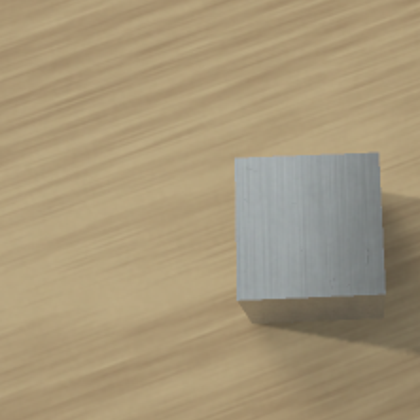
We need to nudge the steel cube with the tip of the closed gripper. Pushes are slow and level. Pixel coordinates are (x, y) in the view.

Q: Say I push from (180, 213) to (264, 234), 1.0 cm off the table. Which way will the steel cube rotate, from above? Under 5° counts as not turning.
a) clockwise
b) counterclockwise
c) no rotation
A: c
